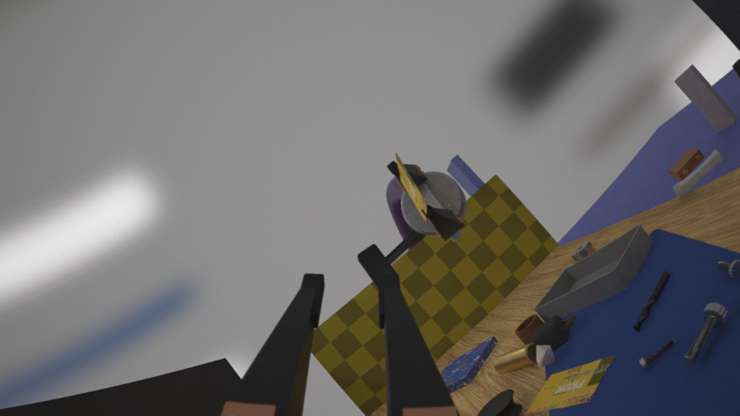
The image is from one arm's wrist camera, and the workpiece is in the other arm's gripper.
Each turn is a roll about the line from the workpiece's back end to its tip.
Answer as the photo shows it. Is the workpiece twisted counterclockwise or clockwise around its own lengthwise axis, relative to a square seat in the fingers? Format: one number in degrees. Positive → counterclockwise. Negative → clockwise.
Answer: -7

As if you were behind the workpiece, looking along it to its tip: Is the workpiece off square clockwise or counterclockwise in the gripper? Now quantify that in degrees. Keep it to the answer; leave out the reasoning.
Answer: 7° counterclockwise
